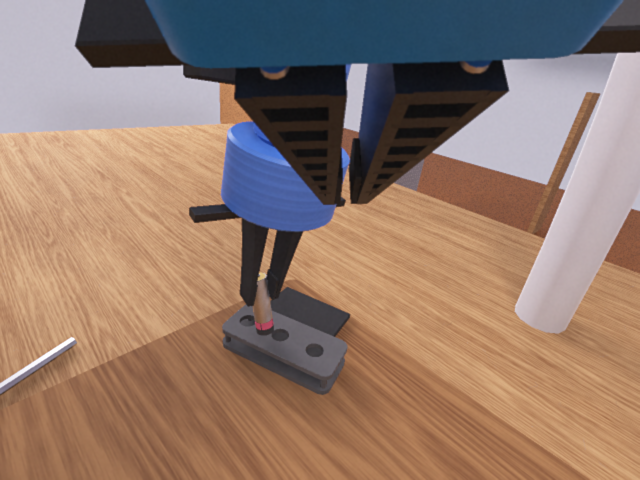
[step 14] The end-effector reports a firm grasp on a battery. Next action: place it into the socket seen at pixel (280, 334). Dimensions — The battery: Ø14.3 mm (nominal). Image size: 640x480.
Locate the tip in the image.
(265, 330)

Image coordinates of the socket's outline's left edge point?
(271, 334)

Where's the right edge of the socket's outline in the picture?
(289, 335)

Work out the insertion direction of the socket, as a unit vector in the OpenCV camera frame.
[-0.11, 0.88, 0.46]

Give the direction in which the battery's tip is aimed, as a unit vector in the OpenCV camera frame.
[0.07, 0.92, 0.39]

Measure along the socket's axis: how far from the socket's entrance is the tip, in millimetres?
8 mm

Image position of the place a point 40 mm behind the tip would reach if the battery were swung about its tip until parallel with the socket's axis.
(267, 290)

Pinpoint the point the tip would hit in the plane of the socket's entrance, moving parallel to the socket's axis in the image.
(265, 337)

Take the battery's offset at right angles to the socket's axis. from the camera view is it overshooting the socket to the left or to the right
to the left

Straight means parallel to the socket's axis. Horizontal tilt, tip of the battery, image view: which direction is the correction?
Left

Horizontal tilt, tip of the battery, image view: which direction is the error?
Right

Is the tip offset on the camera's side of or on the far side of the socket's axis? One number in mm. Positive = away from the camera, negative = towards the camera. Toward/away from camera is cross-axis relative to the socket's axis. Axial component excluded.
-3

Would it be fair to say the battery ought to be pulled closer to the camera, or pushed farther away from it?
pushed
